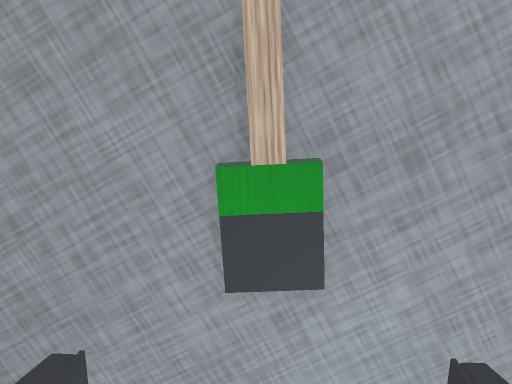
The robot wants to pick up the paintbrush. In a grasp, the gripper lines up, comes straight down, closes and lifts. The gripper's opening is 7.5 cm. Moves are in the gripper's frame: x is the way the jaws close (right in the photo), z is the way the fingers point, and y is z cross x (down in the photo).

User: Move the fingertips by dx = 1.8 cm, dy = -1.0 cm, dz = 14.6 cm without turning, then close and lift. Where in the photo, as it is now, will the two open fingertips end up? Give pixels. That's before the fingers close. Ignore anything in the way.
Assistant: (230, 180) and (373, 181)

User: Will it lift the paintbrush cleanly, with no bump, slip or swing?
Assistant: No

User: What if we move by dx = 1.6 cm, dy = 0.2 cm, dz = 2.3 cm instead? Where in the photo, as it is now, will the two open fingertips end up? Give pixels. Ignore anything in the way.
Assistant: (184, 327) and (474, 333)

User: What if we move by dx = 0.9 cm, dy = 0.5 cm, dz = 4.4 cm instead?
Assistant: (175, 298) and (419, 303)

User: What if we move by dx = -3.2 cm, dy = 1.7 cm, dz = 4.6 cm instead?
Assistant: (50, 328) and (281, 333)

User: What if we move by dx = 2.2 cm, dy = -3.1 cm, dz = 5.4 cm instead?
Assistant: (219, 179) and (462, 182)

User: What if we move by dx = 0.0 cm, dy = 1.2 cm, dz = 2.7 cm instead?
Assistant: (130, 351) and (402, 357)
